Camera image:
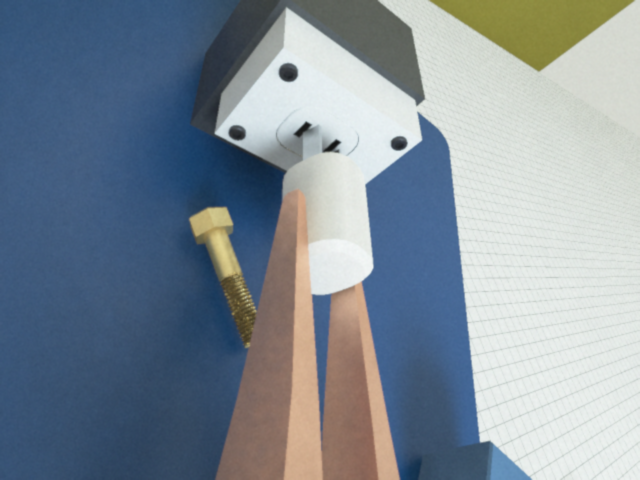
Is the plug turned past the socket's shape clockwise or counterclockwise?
clockwise
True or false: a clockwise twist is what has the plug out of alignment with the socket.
True
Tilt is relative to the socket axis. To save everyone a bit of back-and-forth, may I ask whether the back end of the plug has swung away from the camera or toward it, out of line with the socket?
Toward
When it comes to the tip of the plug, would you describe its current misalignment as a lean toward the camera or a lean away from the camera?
Away
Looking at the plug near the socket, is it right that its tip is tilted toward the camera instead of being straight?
No
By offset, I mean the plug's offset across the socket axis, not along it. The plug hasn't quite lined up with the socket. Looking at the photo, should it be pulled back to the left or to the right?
It should be pulled back to the left.
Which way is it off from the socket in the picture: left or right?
Right
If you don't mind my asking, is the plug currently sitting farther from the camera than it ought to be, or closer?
farther
